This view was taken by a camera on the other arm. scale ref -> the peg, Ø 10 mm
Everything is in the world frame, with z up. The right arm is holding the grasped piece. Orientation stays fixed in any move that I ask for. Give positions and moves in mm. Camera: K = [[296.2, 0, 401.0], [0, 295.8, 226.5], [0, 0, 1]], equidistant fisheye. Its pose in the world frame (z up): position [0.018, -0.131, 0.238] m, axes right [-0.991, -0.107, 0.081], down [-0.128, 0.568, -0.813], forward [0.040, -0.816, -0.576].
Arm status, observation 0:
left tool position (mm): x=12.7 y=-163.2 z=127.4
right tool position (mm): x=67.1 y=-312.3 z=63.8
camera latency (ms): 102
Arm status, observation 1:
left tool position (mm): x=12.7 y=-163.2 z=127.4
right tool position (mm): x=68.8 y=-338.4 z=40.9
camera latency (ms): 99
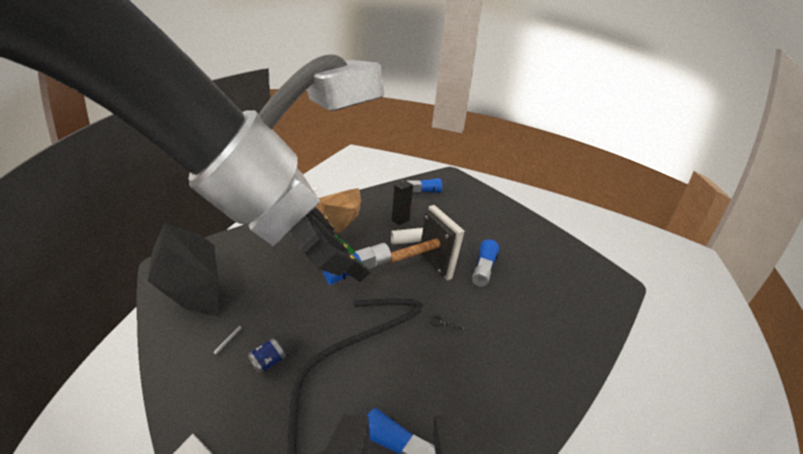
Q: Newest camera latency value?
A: 99 ms
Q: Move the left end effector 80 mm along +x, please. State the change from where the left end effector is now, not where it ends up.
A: x=80.0 y=0.0 z=0.0
